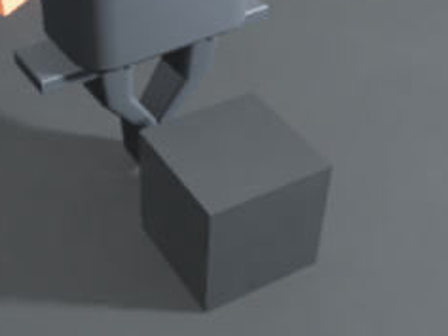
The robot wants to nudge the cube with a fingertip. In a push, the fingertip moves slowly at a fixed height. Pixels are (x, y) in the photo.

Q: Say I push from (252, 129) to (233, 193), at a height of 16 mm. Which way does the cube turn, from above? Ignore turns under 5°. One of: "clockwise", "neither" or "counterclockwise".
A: neither

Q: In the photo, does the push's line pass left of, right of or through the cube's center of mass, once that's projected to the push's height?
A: Through it

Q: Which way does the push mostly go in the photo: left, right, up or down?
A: down
